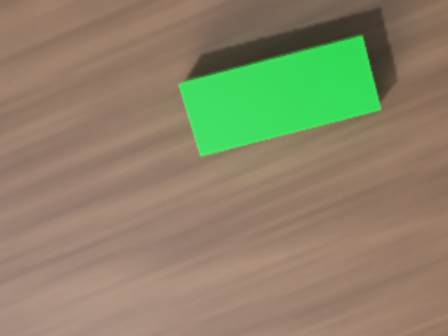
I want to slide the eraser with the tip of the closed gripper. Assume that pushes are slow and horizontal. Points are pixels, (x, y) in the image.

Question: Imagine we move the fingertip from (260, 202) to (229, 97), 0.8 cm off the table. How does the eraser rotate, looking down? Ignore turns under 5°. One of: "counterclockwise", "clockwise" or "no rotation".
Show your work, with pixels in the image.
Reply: In the image, it goes mostly up.
The center of mass is at (281, 94).
The push's line passes left of the center of mass.
Pushing up, left of the center of mass, turns it clockwise.
Answer: clockwise
